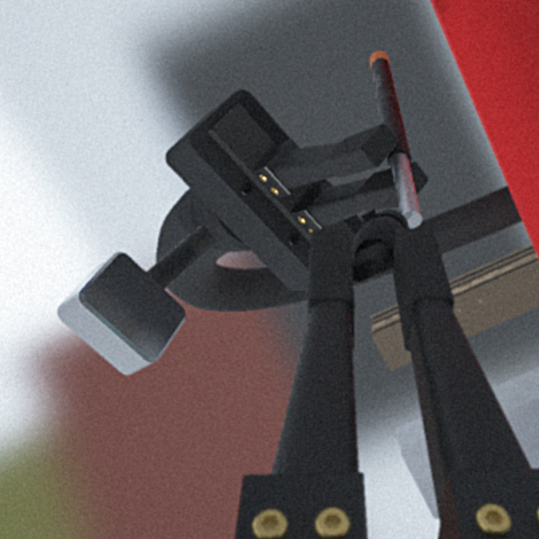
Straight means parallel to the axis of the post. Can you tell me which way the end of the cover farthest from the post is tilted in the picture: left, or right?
Left
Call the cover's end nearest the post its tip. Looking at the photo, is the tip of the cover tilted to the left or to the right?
To the right.
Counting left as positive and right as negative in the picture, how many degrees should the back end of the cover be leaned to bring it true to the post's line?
-6°
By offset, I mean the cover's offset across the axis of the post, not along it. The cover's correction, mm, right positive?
7.4 mm
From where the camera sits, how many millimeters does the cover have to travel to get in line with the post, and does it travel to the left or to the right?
7.4 mm, to the right
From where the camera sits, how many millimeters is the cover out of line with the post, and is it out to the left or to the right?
7.4 mm, to the left
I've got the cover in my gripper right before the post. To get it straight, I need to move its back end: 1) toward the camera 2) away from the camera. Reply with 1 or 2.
2
